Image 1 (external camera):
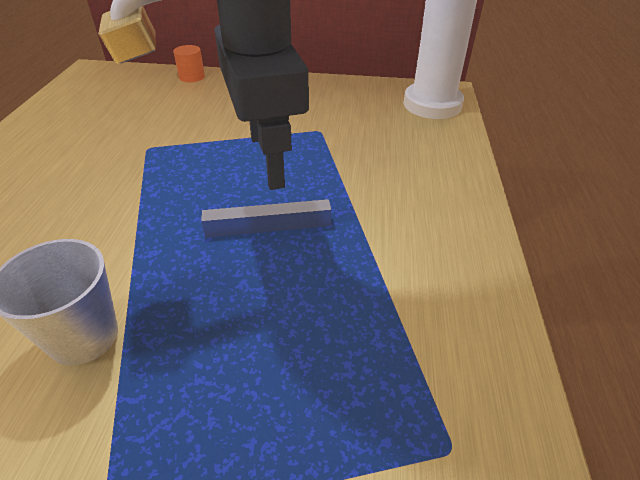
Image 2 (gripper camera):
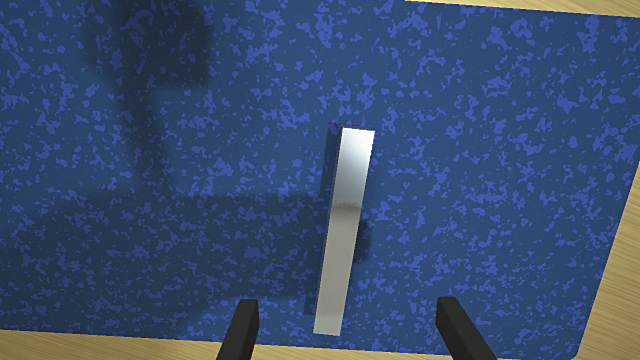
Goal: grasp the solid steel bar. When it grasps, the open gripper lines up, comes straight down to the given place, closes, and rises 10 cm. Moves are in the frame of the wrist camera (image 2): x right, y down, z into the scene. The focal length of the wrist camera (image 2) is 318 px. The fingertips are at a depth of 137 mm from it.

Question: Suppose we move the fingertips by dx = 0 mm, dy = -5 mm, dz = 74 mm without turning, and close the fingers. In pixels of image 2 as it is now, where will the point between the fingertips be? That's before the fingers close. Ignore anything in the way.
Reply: (337, 257)

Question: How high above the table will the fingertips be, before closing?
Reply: 11 mm

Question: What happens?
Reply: It's held firmly, and lifts cleanly.

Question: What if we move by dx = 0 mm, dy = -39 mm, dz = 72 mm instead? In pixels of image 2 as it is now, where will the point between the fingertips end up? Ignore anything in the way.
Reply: (337, 206)
